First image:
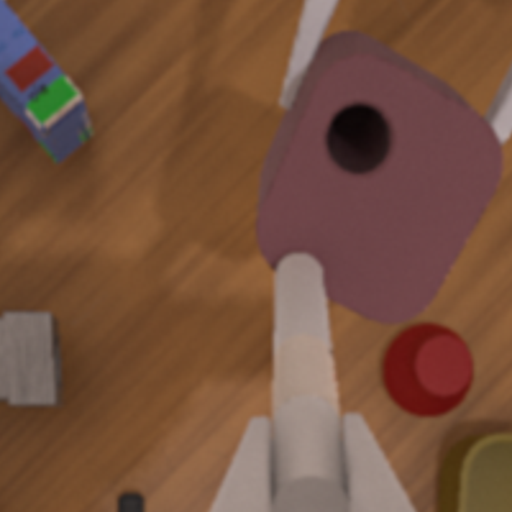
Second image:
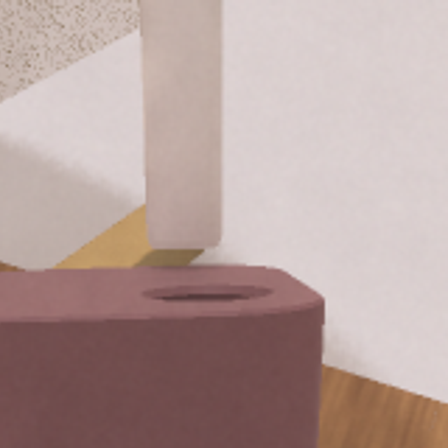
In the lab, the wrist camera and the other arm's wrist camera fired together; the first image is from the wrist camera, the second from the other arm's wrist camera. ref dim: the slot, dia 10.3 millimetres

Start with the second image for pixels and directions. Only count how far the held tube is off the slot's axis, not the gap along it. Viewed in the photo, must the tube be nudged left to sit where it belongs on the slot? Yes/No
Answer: No
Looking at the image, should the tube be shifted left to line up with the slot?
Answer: No
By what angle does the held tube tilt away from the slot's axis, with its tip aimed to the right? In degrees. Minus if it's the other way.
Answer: 0.0
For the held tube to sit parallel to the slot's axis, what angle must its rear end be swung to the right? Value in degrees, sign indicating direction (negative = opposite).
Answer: 0.0
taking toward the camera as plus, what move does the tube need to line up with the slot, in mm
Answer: +23 mm
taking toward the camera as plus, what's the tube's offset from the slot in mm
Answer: -23 mm
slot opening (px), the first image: [359, 140]
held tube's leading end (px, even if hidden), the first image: [299, 275]
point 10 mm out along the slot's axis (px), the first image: [363, 153]
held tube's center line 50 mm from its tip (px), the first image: [305, 404]
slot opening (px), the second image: [207, 292]
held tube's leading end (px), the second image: [184, 246]
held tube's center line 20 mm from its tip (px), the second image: [181, 23]
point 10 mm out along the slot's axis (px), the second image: [206, 163]
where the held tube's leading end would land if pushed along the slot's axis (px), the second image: [184, 267]
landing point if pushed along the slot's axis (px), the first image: [299, 271]
